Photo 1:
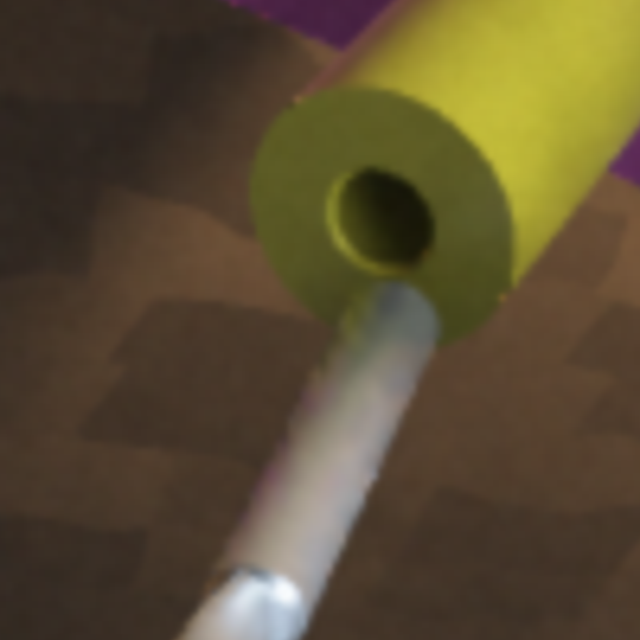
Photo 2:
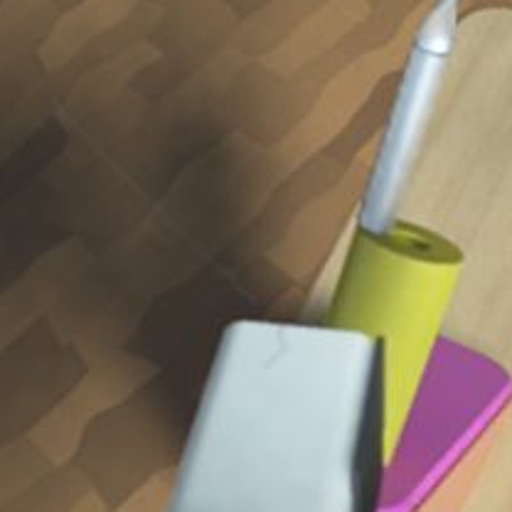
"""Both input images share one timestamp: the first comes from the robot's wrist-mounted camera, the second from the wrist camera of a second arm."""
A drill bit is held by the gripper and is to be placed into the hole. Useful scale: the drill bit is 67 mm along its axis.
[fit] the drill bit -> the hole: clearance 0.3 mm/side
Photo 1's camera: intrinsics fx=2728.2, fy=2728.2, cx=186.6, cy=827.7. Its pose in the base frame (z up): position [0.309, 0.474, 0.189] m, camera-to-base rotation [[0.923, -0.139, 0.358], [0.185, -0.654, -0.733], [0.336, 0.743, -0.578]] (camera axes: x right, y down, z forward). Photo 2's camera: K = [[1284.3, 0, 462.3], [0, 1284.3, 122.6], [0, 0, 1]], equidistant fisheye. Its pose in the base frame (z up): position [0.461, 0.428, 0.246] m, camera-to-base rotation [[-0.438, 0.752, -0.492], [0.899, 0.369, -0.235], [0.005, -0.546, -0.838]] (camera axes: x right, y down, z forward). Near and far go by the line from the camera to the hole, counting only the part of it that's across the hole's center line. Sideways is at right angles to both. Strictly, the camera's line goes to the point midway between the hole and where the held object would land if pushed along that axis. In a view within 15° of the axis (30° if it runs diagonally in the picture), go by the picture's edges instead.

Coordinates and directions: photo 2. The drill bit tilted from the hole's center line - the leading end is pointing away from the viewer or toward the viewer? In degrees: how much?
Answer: Away, 9.0 deg

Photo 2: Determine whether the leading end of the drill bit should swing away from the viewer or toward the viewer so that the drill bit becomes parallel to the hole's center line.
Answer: Toward

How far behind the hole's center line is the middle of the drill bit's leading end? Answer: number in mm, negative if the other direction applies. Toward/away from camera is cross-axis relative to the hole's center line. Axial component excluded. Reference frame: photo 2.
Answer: -1

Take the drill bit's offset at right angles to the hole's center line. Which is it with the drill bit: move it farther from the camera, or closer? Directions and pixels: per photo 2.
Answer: Move it farther from the camera, 1 mm.

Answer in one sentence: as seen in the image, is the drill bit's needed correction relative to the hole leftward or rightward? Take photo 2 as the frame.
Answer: Its needed correction is rightward.

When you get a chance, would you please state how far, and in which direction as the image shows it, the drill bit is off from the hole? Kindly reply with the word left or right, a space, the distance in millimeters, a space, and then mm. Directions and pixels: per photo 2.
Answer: left 6 mm

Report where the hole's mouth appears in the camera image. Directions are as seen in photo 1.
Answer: (380, 222)

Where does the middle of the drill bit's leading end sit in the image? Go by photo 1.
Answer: (394, 318)

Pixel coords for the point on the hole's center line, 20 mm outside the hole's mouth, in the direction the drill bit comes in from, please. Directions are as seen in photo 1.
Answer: (231, 392)

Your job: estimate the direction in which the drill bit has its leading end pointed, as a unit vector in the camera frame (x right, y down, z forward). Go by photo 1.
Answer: [0.31, -0.65, 0.70]

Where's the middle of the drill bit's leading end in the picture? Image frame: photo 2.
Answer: (373, 226)

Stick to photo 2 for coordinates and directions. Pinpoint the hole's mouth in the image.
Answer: (410, 239)

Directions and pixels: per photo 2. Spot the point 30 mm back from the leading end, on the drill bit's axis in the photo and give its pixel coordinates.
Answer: (431, 45)

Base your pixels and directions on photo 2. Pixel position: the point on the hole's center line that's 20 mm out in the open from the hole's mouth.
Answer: (453, 118)

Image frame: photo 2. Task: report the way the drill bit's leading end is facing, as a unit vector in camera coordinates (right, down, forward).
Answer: [-0.30, 0.88, 0.36]

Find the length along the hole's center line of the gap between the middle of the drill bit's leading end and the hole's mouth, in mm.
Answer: 1 mm

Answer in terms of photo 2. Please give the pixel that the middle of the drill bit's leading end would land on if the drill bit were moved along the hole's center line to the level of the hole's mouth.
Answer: (372, 229)

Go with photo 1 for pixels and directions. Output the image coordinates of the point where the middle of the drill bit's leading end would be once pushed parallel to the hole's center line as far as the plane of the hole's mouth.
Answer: (398, 314)
